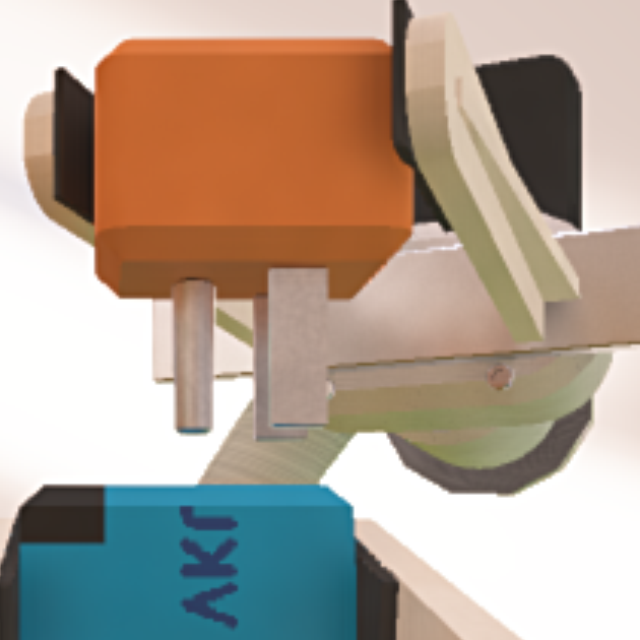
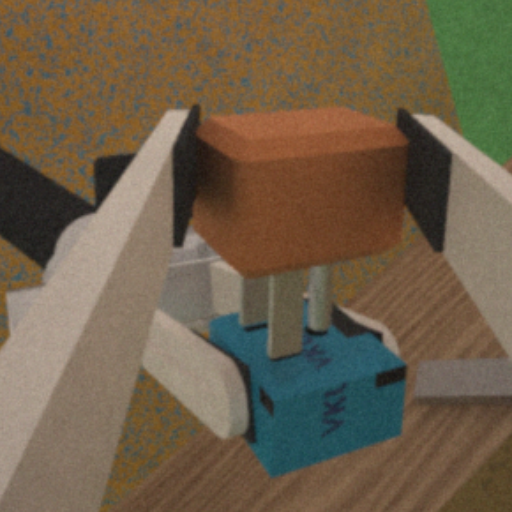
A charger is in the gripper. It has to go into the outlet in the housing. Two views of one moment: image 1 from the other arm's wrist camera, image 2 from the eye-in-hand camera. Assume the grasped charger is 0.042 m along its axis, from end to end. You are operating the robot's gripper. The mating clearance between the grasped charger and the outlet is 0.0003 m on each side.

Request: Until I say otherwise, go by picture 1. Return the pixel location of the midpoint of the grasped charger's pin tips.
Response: (244, 434)
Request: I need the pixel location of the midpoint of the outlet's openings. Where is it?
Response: (199, 496)
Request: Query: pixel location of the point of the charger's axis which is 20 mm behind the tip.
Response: (243, 263)
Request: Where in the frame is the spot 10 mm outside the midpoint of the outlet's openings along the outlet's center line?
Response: (199, 402)
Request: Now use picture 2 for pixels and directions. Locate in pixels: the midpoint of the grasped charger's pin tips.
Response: (292, 332)
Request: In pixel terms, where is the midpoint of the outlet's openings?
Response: (292, 335)
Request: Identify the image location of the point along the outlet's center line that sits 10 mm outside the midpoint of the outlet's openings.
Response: (294, 293)
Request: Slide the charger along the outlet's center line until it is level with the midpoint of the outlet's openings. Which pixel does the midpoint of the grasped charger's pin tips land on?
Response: (291, 368)
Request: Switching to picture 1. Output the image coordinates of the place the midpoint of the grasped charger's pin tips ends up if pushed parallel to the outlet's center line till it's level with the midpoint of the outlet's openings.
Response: (244, 503)
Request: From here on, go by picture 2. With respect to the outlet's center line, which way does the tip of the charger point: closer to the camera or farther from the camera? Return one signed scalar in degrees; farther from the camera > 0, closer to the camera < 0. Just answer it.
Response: 0
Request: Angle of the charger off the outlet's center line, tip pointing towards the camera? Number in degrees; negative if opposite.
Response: 0
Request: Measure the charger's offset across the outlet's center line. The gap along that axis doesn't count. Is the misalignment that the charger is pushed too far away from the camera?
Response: No
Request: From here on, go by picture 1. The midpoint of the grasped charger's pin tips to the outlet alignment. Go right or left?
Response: left
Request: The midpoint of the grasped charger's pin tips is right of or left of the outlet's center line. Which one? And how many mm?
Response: 5 mm right
